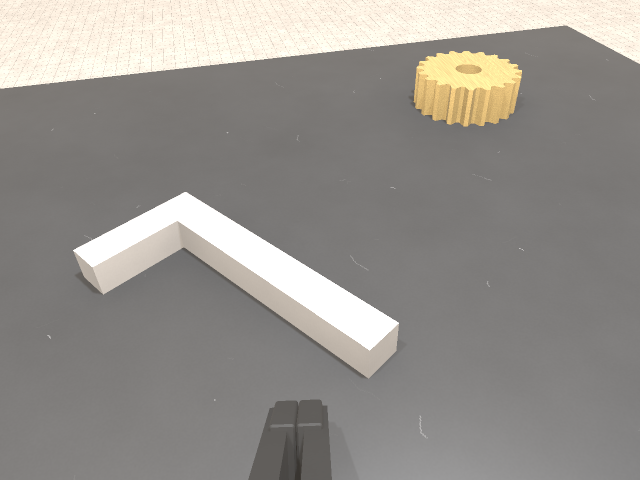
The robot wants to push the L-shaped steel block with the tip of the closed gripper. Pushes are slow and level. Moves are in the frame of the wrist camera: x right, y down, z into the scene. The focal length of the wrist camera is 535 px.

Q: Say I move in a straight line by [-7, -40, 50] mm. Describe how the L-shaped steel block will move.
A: It slides, and turns counterclockwise by about 15° (seen from above).
